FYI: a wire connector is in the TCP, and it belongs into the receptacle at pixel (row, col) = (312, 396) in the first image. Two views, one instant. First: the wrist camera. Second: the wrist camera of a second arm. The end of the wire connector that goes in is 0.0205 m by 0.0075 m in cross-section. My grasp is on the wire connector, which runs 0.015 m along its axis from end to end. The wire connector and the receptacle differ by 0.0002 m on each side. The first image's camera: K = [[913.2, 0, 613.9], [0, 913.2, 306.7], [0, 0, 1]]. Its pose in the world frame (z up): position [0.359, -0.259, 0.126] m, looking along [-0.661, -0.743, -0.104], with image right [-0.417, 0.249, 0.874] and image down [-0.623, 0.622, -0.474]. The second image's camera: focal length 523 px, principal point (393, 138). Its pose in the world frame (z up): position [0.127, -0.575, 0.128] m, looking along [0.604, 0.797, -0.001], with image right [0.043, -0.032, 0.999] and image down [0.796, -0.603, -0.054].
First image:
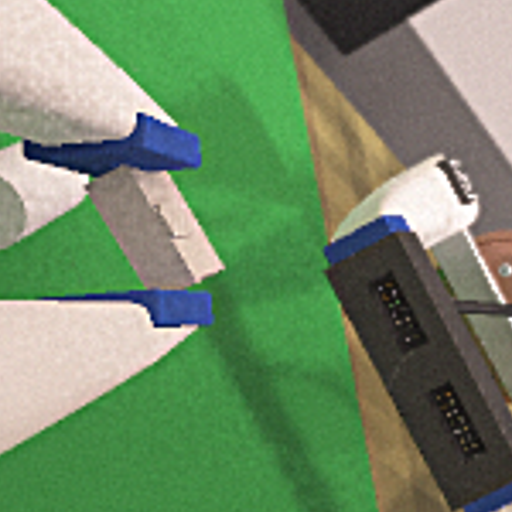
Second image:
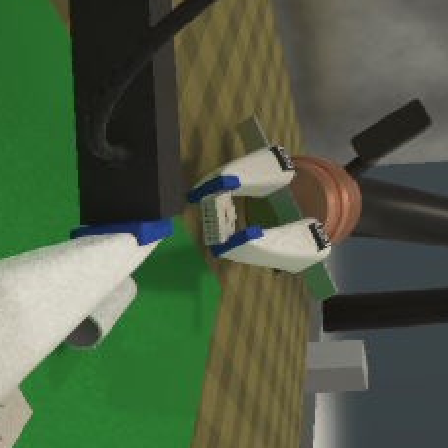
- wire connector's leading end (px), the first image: (177, 228)
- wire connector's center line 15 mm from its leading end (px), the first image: (141, 234)
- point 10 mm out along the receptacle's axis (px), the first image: (384, 315)
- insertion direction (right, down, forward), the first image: [0.06, -0.08, 1.00]
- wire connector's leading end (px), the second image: (210, 221)
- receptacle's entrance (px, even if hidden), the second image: (148, 156)
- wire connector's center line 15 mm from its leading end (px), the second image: (224, 213)
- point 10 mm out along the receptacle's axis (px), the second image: (163, 156)
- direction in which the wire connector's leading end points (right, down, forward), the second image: [-0.09, 0.10, -0.99]
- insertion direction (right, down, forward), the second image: [-0.02, -0.04, -1.00]
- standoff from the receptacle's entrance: 68 mm
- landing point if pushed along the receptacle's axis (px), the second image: (128, 247)
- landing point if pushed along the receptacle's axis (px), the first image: (319, 230)

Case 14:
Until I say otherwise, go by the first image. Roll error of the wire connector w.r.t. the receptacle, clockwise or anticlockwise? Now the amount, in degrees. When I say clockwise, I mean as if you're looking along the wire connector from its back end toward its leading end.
0°

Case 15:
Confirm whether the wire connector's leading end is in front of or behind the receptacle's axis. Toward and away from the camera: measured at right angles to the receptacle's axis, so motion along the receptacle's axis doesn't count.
behind

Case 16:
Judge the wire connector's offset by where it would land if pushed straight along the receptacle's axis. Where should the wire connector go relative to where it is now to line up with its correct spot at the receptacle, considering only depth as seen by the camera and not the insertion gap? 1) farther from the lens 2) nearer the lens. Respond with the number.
2

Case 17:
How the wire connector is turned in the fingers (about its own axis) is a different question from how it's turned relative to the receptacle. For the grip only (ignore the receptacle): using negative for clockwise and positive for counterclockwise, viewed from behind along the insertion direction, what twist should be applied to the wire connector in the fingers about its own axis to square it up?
-23°

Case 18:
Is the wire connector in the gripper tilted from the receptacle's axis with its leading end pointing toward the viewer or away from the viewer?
away

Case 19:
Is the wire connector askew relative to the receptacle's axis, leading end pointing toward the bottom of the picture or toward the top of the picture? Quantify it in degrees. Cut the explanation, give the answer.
up, 5°
